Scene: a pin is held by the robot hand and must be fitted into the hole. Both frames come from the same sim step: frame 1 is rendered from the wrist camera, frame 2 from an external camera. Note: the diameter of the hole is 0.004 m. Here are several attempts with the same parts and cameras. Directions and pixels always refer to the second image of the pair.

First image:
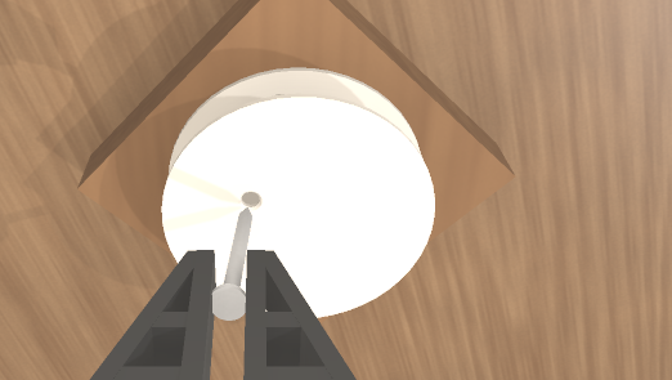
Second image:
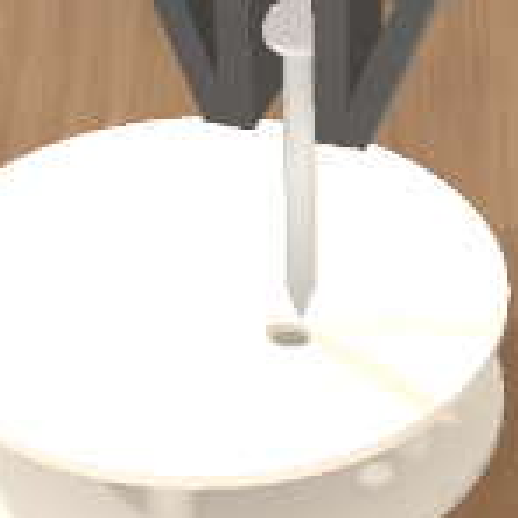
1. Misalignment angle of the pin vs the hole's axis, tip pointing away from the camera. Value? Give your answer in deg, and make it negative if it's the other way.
11

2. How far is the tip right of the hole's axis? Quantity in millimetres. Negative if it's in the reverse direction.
1

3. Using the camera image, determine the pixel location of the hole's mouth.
[291, 331]

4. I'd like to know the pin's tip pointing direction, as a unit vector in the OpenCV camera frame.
[-0.02, 0.54, 0.84]

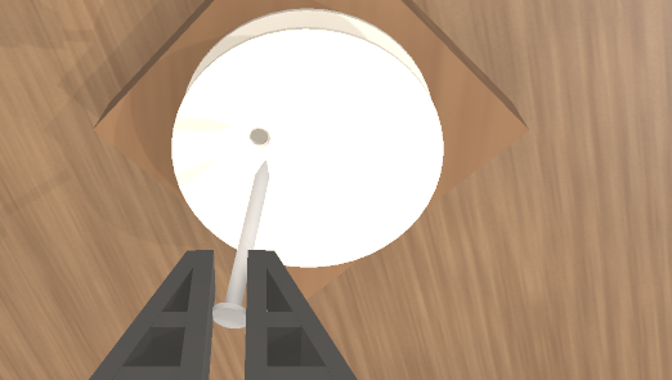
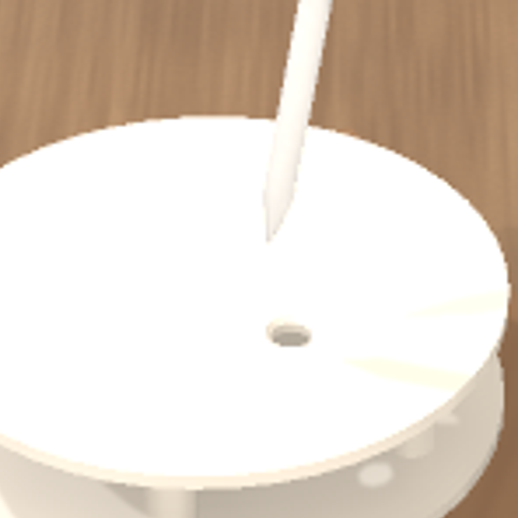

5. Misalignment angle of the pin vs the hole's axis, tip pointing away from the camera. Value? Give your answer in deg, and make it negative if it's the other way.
-14

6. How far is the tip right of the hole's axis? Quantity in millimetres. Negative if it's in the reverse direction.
-2

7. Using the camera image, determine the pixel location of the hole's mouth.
[291, 331]

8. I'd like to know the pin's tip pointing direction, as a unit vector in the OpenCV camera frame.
[-0.20, 0.84, 0.51]
